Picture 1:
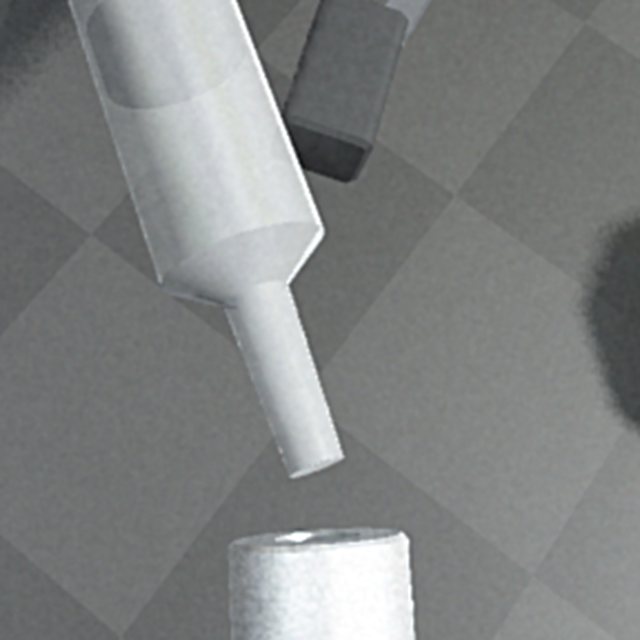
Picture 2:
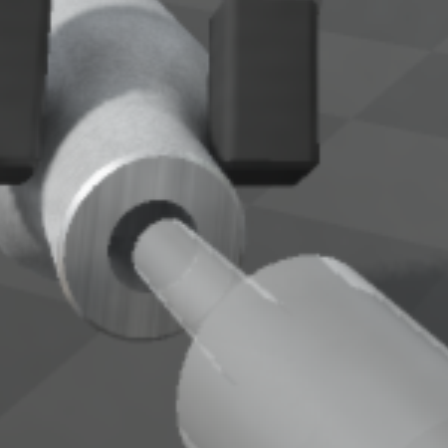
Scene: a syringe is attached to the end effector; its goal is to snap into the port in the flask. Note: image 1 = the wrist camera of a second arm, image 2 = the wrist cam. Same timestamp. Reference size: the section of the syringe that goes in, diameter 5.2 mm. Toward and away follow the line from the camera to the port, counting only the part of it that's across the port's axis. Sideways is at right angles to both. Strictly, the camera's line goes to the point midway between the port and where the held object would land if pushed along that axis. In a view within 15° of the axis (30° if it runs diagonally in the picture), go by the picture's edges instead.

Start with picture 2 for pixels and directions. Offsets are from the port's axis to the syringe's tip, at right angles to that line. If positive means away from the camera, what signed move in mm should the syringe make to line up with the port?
+1.1 mm
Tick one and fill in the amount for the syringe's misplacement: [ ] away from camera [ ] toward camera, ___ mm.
Toward camera, 1.1 mm
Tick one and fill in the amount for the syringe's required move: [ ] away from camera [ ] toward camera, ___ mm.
Away from camera, 1.1 mm
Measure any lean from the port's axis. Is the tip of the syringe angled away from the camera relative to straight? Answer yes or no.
no
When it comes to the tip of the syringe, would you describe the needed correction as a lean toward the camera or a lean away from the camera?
Away
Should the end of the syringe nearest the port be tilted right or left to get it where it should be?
right
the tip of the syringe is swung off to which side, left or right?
left
